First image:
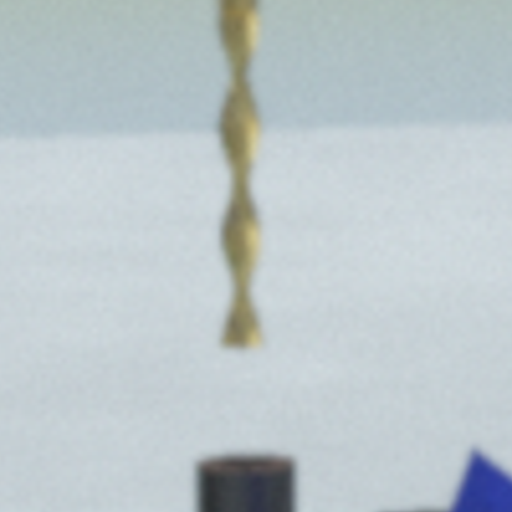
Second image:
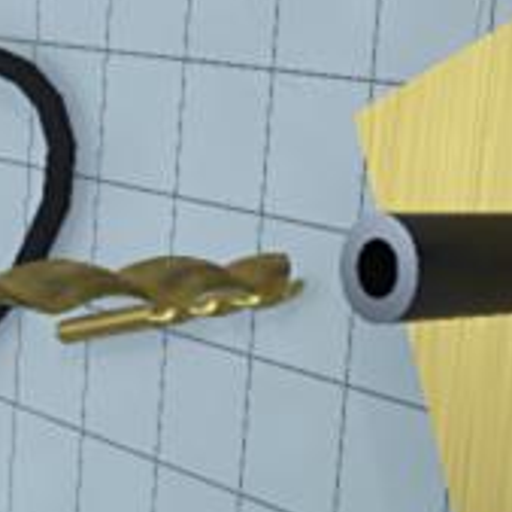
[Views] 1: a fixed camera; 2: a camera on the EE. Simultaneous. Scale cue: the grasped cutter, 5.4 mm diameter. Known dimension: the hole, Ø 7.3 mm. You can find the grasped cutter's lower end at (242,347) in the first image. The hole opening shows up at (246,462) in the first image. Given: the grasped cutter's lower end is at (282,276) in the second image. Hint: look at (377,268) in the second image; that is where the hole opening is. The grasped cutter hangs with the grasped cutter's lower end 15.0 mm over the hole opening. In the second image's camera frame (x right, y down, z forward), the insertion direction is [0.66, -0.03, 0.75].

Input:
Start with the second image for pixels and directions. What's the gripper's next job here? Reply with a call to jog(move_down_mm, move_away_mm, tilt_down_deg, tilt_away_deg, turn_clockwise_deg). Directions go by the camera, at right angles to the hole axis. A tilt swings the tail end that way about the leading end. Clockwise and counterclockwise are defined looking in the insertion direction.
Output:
jog(-0.5, 0.6, 0, 0, 0)
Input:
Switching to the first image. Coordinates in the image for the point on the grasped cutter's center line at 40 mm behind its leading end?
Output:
(238,31)
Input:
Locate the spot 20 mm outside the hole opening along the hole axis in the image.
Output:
(244,308)
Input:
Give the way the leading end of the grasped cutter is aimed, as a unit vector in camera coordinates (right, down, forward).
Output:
[0.03, 0.96, 0.26]
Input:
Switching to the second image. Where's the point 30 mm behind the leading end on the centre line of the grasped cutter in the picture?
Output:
(39,288)
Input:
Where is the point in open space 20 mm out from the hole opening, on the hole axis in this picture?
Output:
(242,274)
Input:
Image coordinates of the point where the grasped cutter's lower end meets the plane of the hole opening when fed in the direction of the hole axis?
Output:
(381,272)
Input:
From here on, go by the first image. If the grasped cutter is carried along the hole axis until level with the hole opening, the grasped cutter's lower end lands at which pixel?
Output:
(243,463)
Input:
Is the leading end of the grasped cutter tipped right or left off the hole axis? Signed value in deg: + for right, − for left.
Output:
0.1
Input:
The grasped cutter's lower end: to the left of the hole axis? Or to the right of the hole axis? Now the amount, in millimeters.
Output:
0 mm
